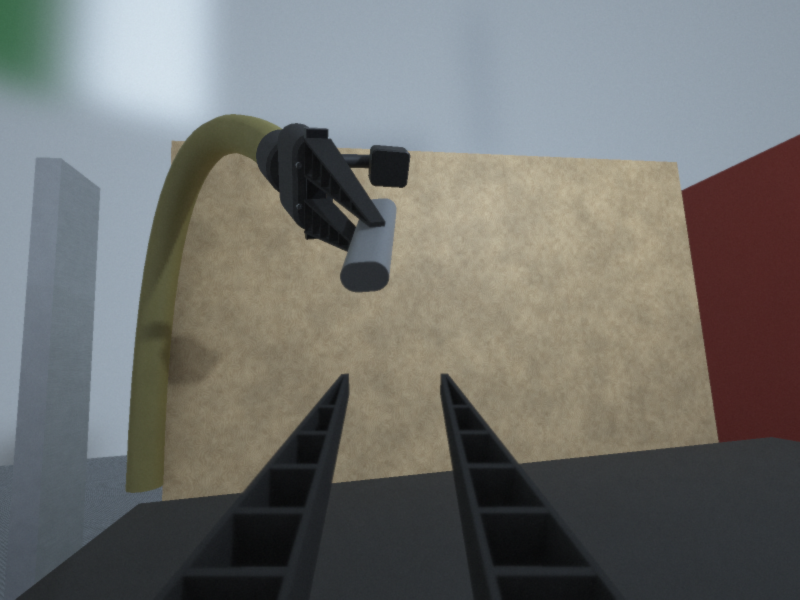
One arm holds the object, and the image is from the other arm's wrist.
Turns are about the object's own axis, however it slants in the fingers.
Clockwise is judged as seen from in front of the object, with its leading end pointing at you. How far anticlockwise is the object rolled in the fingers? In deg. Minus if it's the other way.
11.6
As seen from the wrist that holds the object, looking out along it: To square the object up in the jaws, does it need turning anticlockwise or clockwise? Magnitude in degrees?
11.6 deg anticlockwise
